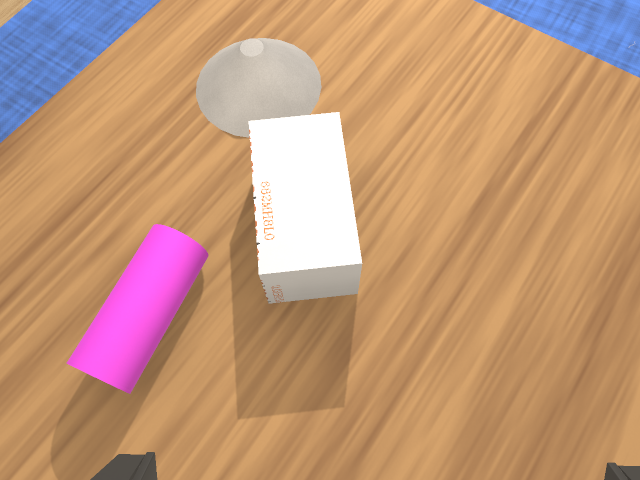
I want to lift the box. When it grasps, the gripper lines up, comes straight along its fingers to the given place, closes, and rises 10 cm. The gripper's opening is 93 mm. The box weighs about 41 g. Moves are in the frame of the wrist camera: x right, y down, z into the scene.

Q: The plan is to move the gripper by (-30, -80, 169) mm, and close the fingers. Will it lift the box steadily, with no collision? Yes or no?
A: Yes
